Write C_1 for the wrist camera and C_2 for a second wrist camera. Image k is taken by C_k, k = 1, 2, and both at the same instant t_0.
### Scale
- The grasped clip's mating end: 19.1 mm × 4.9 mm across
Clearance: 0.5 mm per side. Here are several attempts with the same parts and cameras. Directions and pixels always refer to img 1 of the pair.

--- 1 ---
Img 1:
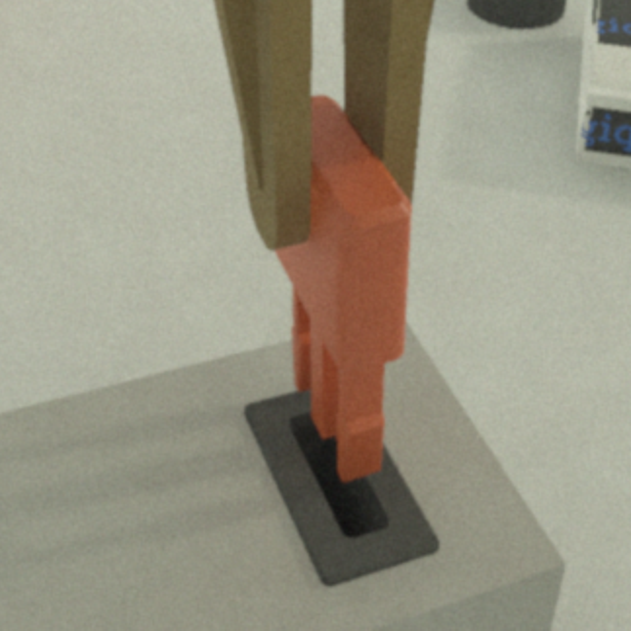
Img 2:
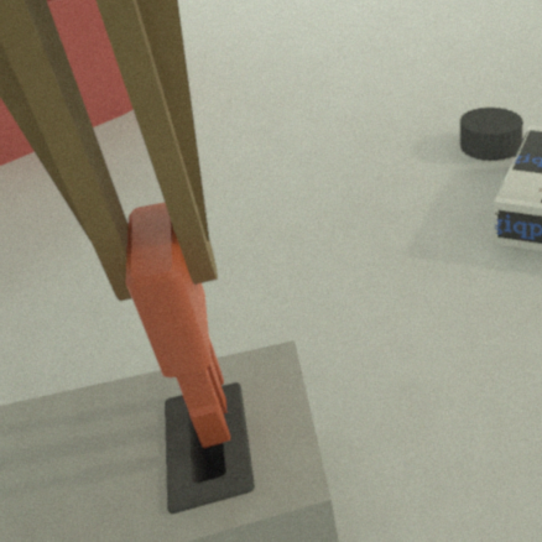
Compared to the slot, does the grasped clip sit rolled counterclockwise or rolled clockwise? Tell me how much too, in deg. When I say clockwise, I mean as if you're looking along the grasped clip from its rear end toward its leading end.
0 deg
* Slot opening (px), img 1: [336, 469]

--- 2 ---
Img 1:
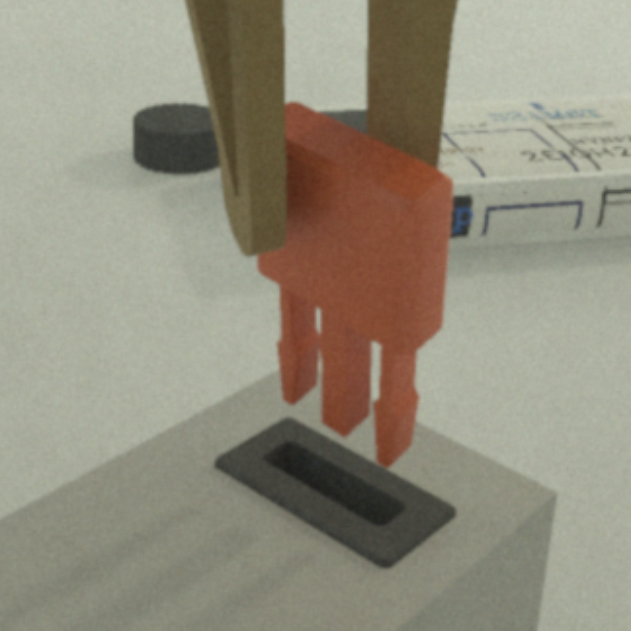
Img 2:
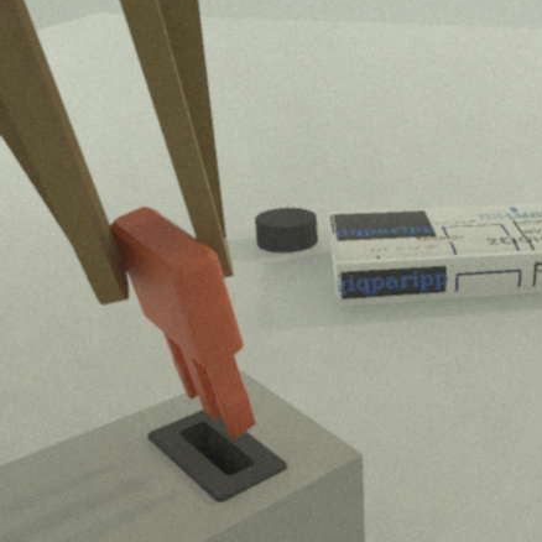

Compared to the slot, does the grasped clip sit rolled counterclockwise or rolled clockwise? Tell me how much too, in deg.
1 deg counterclockwise
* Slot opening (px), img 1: [332, 481]

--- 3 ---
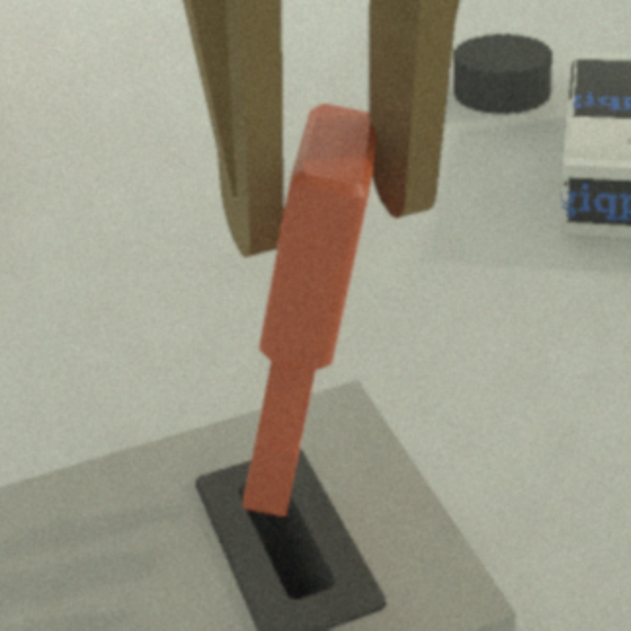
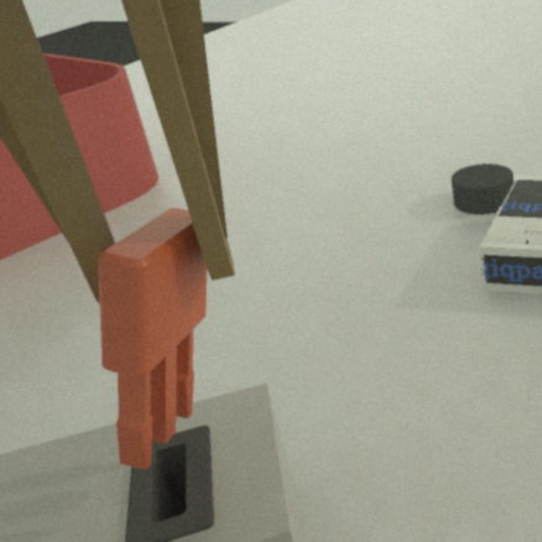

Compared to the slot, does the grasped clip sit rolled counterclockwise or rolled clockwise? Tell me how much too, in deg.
27 deg clockwise
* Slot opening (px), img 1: [284, 534]

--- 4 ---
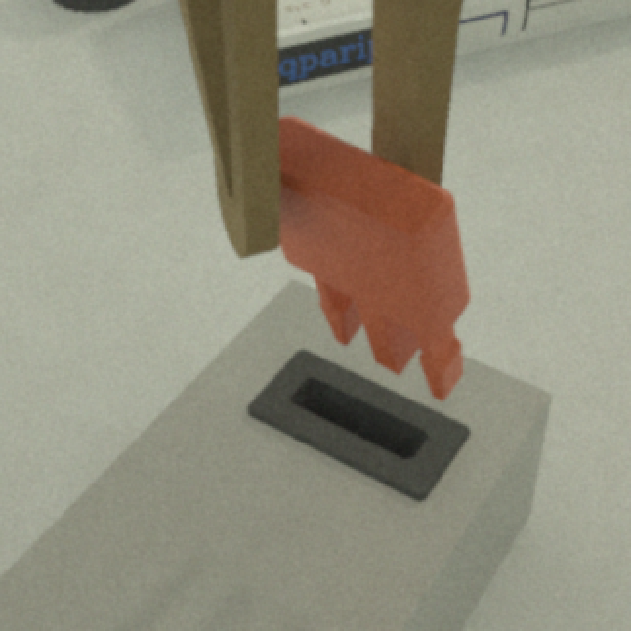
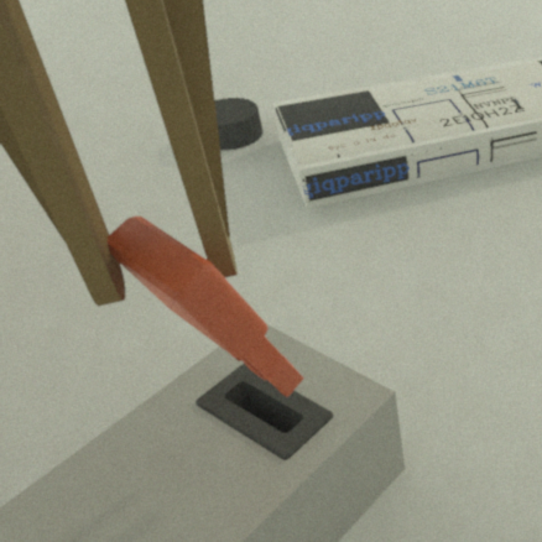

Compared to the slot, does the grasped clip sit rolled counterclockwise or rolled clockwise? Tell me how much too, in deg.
5 deg clockwise
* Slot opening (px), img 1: [357, 417]

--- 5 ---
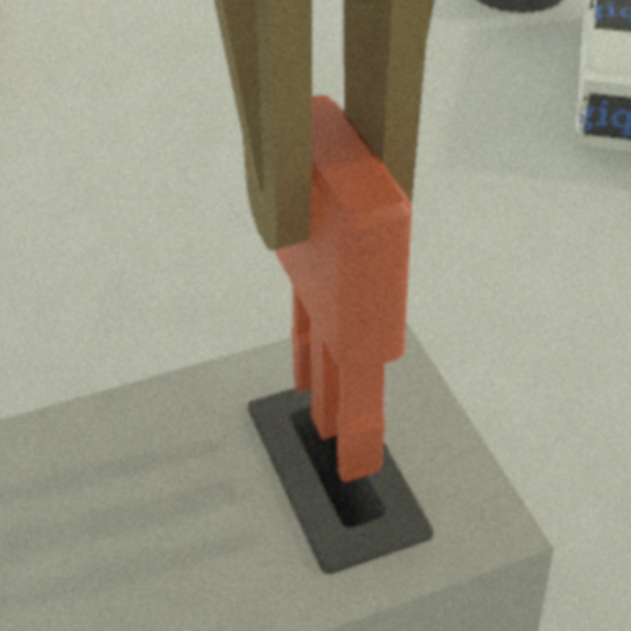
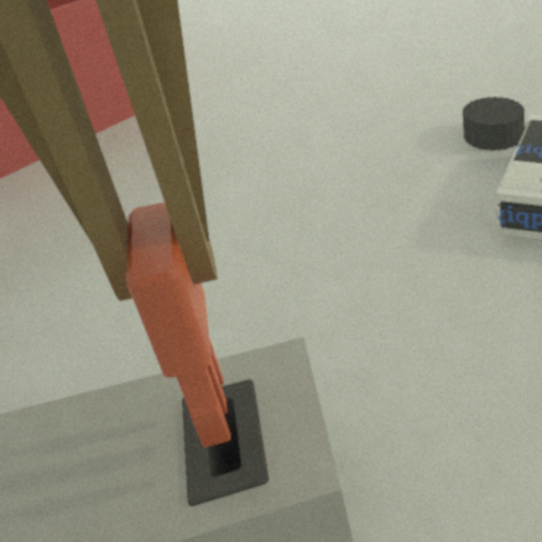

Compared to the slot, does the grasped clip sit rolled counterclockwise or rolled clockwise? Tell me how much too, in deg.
0 deg
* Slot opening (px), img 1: [335, 462]
